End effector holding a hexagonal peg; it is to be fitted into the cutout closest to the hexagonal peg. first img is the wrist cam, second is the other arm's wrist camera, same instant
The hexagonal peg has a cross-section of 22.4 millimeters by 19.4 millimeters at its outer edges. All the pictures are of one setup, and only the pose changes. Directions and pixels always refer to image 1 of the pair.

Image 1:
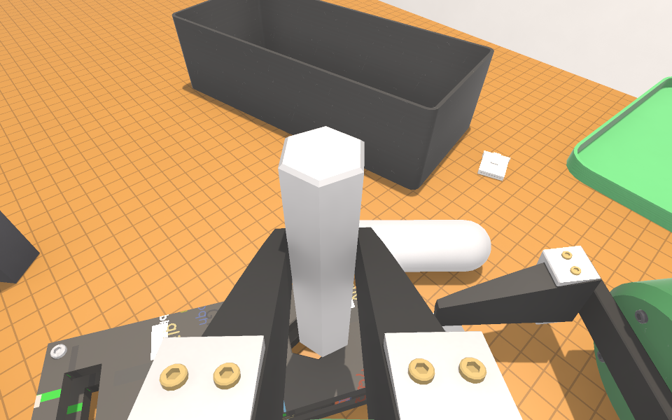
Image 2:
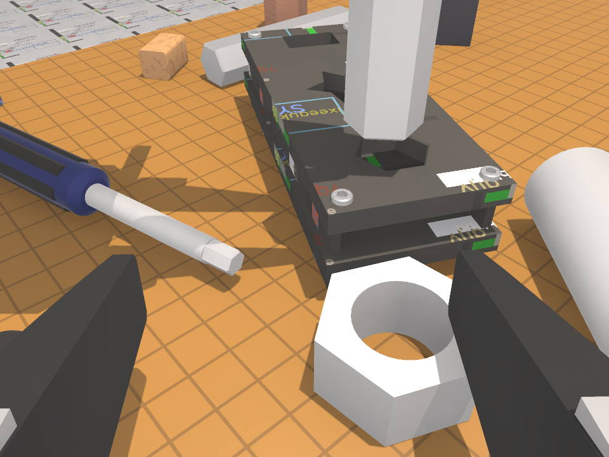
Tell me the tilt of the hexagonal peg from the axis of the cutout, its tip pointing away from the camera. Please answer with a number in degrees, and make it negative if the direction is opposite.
0.0
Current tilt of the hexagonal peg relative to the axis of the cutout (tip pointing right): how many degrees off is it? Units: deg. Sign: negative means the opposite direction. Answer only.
0.1

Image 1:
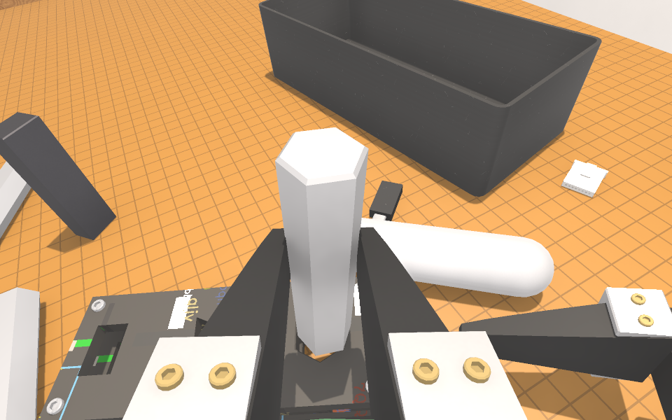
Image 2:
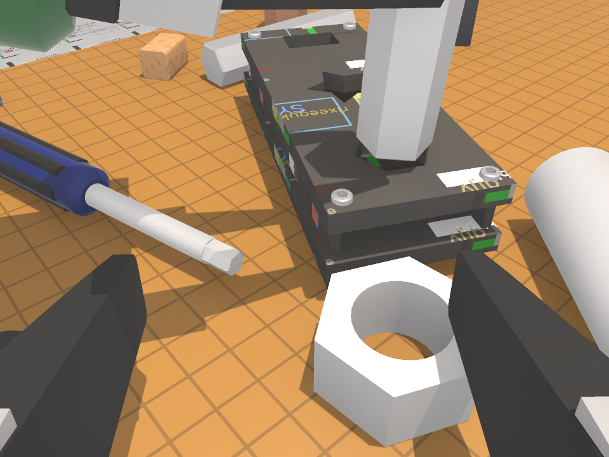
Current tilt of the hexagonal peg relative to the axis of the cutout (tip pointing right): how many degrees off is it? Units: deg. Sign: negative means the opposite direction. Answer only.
-5.7

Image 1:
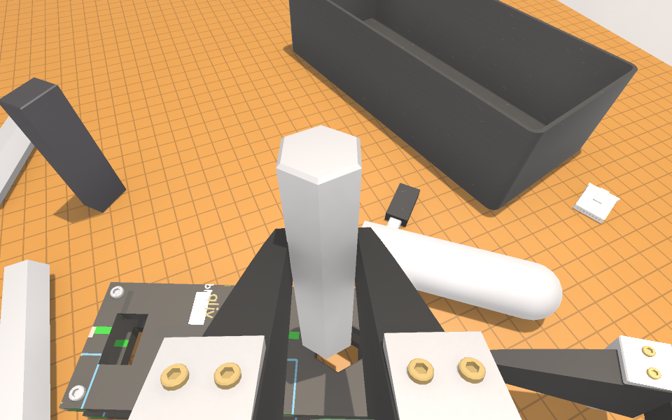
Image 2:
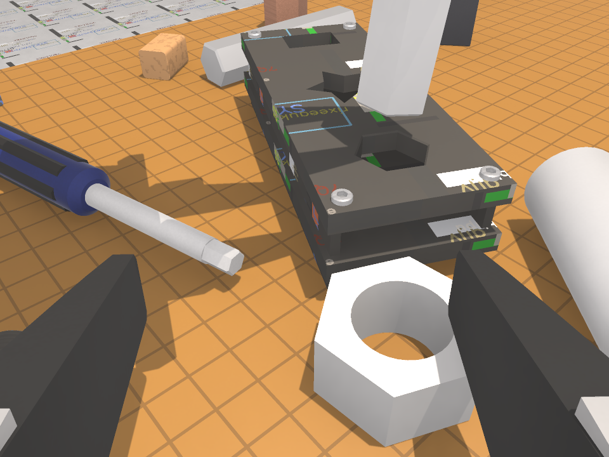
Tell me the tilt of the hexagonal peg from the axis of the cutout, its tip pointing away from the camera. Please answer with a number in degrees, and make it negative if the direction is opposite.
-6.5
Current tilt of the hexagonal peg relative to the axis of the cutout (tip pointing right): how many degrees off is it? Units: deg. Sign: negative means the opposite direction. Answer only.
1.1

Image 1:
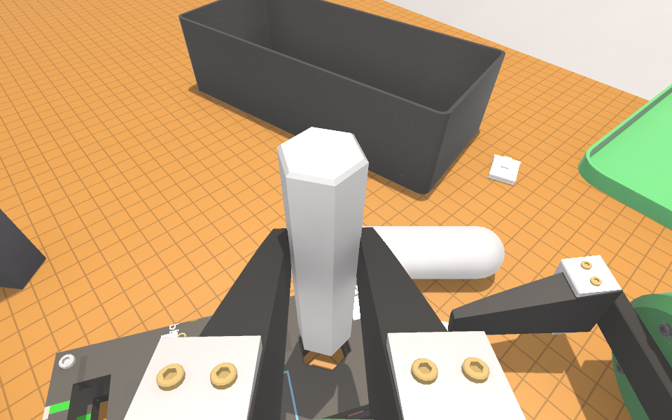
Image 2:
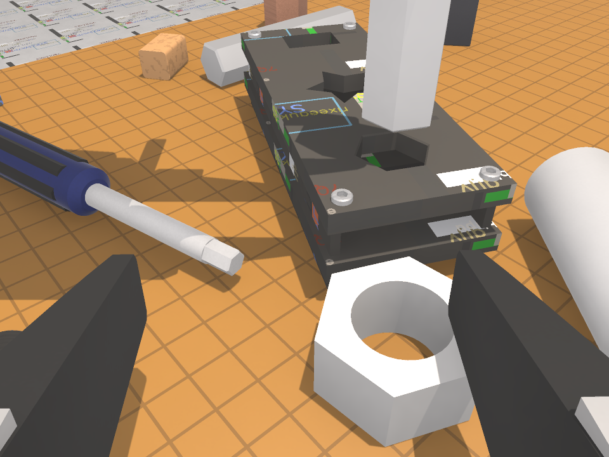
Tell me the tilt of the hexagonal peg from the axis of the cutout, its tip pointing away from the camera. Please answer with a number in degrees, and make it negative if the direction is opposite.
-0.1
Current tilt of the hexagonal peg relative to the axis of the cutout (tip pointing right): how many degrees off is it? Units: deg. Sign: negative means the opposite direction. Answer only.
0.0
